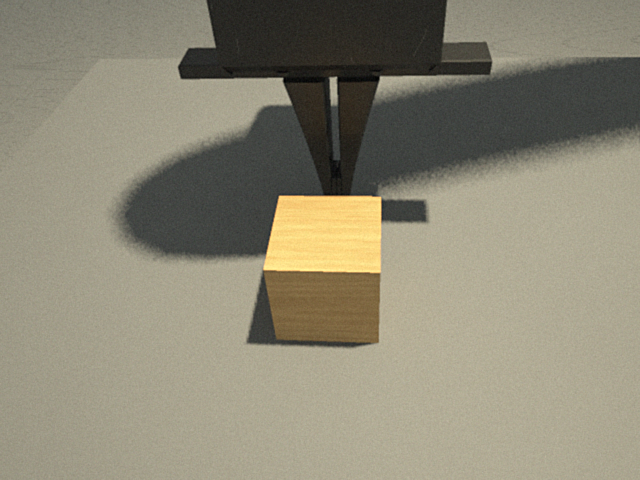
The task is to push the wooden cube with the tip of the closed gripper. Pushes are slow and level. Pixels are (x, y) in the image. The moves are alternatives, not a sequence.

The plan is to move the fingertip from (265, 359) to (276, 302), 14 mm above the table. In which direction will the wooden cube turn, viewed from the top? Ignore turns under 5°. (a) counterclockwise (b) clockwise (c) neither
b

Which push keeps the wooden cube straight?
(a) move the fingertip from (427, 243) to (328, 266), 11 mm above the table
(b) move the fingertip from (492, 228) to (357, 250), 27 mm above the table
(b)

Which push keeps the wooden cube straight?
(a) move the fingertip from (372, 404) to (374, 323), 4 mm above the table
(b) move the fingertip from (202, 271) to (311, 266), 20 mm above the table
(b)
